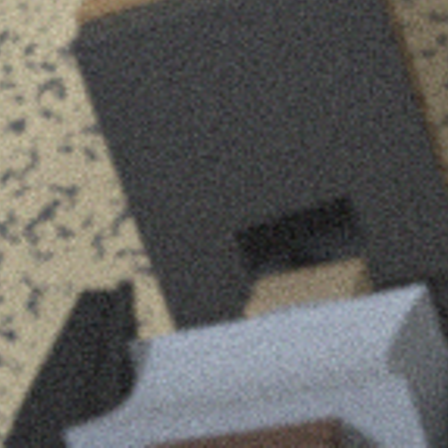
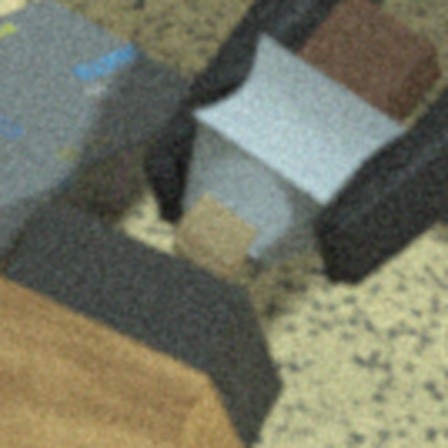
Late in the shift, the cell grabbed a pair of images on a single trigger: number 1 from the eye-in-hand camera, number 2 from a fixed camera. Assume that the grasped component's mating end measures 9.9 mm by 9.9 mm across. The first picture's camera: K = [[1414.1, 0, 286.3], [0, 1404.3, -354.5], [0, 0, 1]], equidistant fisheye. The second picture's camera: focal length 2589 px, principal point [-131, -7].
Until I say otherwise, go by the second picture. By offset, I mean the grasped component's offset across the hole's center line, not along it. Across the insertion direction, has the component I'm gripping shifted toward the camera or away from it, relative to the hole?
It has shifted away from the camera.
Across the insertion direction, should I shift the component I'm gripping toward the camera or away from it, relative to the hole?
I should shift it toward the camera.
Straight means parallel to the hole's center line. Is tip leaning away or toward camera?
away
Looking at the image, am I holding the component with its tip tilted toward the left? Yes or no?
Yes
